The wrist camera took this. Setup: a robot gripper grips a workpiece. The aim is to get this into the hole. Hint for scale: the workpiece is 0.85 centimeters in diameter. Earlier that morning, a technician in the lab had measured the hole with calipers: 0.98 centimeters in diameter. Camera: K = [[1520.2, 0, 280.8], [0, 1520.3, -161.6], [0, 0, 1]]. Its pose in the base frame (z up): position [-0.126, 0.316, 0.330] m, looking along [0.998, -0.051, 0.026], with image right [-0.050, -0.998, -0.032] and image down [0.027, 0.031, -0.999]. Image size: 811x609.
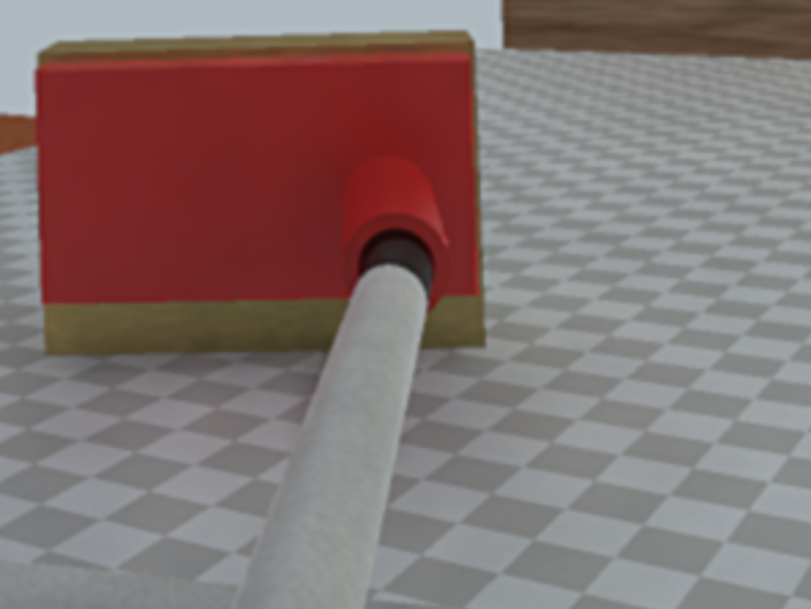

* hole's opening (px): (396, 267)
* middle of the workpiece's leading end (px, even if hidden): (398, 272)
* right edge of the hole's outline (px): (435, 267)
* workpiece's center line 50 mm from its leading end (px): (356, 416)
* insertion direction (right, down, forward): [0.04, 0.02, 1.00]
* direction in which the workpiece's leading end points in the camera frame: [0.15, 0.02, 0.99]
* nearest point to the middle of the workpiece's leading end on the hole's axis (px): (397, 272)
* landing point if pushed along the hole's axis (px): (398, 267)
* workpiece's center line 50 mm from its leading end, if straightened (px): (417, 415)

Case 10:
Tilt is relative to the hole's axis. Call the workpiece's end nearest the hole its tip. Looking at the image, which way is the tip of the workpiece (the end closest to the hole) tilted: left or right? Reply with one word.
right

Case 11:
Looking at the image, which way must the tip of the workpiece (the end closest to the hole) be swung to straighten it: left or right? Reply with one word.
left

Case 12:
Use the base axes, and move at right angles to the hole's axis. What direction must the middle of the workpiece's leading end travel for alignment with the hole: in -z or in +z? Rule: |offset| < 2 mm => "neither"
neither

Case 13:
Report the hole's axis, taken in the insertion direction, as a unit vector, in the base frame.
[1.00, -0.09, 0.00]

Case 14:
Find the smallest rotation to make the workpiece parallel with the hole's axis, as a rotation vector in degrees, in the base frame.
[0, 0, 6]
